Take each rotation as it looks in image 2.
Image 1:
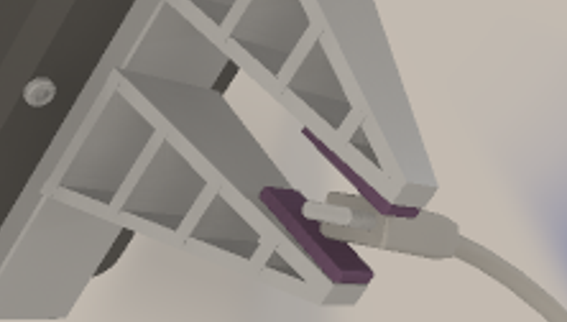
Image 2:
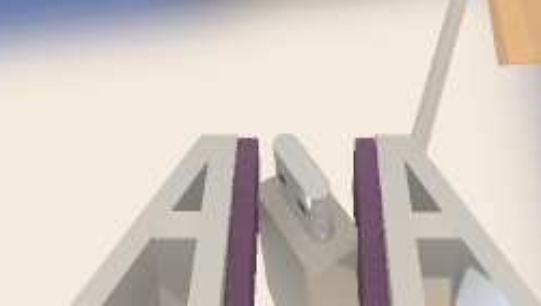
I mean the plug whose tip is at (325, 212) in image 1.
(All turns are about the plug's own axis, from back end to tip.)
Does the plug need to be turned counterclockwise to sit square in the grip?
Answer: no

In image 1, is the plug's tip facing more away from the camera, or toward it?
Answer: toward

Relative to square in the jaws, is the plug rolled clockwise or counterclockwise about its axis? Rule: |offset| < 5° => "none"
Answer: counterclockwise
